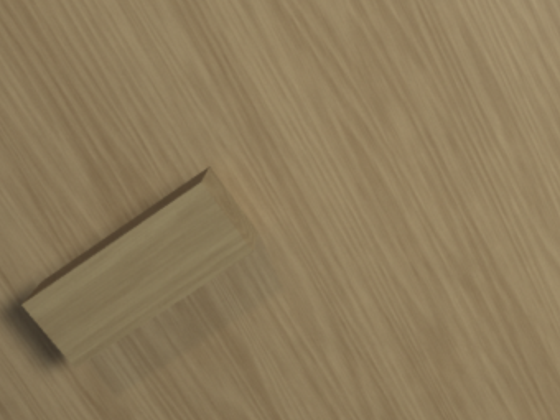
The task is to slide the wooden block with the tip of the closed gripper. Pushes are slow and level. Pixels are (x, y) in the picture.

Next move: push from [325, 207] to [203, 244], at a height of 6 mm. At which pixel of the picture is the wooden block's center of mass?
[142, 267]

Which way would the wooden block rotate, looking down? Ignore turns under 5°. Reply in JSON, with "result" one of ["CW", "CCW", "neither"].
{"result": "neither"}
